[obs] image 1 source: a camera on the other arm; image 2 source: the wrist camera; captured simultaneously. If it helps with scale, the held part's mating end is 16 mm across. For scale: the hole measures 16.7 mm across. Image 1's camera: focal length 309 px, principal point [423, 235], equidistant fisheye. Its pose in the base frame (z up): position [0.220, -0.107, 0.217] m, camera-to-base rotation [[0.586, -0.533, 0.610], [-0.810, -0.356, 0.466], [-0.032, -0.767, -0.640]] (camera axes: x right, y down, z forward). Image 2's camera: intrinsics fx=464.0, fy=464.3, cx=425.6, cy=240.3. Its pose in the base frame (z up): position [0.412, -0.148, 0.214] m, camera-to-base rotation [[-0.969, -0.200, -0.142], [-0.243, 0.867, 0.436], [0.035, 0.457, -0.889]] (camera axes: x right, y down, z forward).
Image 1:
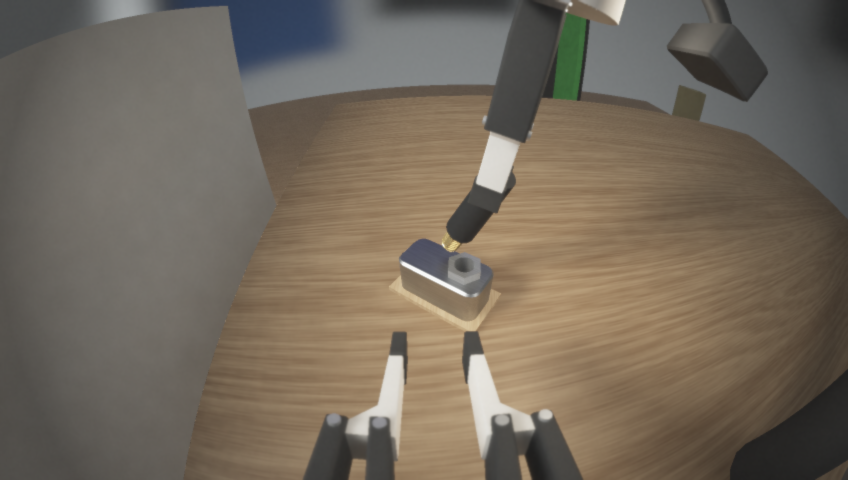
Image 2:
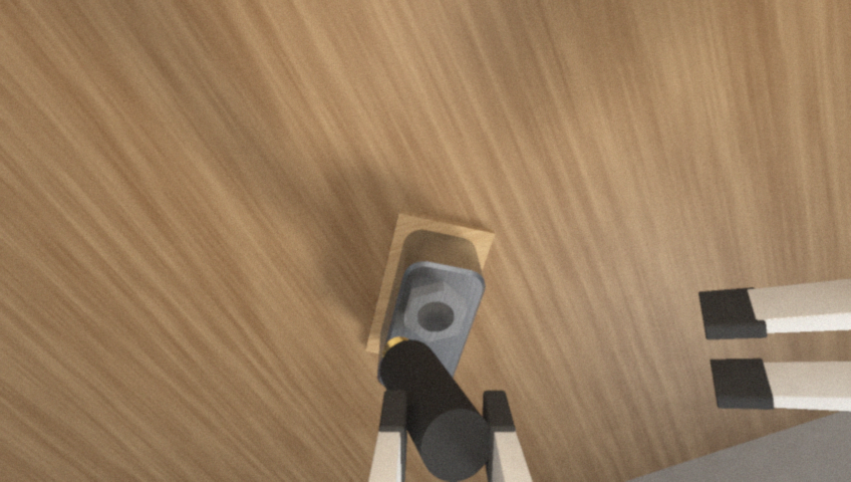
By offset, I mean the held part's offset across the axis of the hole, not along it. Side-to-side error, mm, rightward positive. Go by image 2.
-17 mm

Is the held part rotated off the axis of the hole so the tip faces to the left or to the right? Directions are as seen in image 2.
left

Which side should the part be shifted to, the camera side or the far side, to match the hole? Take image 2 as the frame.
The camera side, 17 mm.

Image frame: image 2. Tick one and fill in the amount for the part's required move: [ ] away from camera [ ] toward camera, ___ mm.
Toward camera, 17 mm

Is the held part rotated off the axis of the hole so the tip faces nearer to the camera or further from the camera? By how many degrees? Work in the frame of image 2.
24.6 degrees further

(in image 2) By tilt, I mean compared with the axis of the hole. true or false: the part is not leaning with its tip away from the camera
false
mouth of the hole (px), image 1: [464, 264]
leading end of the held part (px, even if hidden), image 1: [450, 243]
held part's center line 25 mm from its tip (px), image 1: [461, 228]
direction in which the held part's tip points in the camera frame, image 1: [-0.28, 0.48, 0.83]
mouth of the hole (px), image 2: [435, 317]
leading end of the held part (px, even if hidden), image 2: [399, 353]
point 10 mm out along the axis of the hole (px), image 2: [436, 331]
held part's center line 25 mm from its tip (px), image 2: [410, 370]
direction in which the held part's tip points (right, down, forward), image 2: [-0.23, -0.04, 0.97]
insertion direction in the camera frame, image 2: [-0.04, -0.46, 0.89]
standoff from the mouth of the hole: 3 mm
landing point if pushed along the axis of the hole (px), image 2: [399, 348]
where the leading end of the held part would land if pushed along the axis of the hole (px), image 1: [450, 246]
